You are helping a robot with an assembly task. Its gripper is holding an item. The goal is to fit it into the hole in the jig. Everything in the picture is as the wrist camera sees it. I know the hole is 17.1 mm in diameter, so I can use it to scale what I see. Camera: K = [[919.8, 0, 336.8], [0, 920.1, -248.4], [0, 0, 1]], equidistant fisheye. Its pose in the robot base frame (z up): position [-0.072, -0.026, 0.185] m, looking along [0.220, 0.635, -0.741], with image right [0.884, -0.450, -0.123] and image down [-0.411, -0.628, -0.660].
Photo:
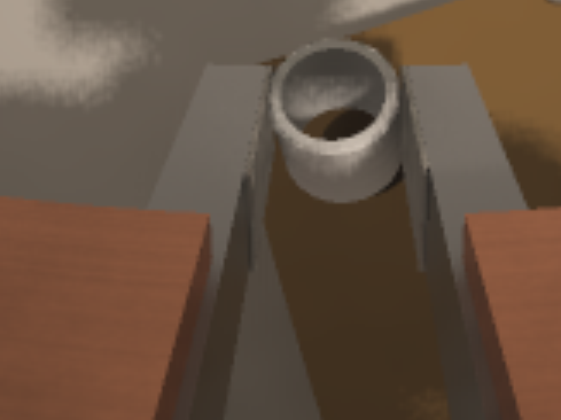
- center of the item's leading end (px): (343, 148)
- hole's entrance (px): (366, 150)
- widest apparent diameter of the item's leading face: 119 px
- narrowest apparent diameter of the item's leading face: 104 px
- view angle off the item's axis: 24°
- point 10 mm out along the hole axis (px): (360, 133)
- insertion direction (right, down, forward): [0.12, 0.66, 0.74]
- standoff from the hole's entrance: 33.1 mm
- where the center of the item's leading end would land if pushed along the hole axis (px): (365, 202)
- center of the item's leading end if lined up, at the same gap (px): (344, 85)
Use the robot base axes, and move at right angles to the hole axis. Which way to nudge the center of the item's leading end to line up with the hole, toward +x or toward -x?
+x
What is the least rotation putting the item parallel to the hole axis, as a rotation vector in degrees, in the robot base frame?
[5, -5, 0]
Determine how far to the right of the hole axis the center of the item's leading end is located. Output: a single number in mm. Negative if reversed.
-3.2
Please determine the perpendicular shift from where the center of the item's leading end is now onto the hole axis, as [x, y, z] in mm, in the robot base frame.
[4.6, 8.6, 0.0]
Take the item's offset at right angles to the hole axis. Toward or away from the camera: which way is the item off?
Toward the camera
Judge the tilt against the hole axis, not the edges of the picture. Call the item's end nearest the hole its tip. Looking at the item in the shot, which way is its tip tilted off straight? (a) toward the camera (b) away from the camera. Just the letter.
a
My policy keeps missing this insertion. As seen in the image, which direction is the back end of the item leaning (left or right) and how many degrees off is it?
Right, 4 degrees
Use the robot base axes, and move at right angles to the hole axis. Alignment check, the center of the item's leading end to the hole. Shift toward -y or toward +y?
+y
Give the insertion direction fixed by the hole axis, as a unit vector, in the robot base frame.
[0.00, 0.00, -1.00]
